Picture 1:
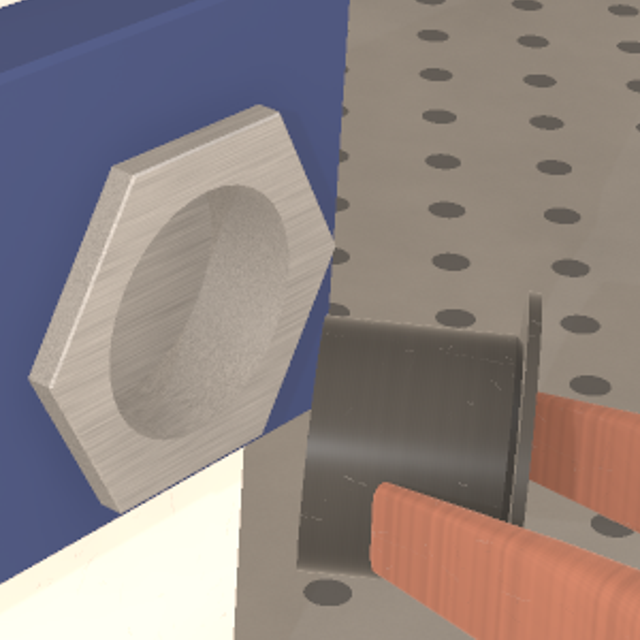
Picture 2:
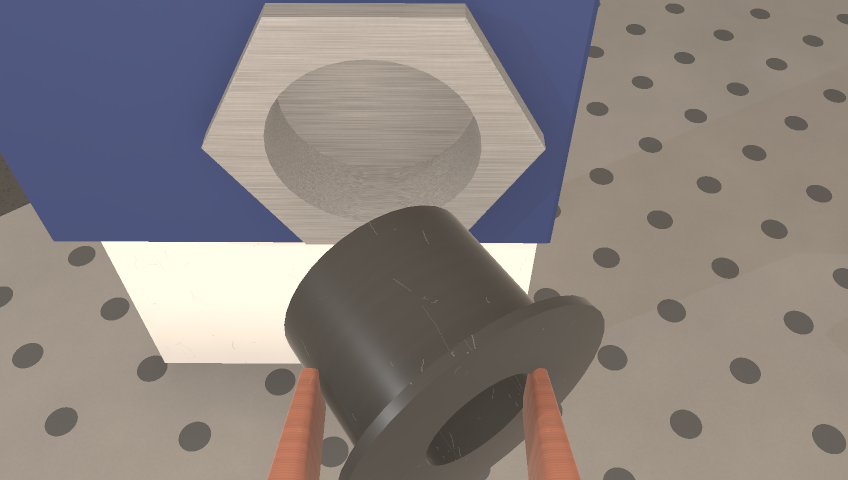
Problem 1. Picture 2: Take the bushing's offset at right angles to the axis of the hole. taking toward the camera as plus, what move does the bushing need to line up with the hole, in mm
+15 mm
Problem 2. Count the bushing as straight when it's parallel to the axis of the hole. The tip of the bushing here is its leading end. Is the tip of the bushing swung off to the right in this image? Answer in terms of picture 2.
No.
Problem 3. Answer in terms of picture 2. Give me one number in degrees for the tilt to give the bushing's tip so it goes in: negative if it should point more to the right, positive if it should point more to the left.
-34°
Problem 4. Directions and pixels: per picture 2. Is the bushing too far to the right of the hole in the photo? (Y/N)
Y
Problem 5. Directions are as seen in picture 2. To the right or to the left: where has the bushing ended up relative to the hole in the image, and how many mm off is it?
To the right, 3 mm
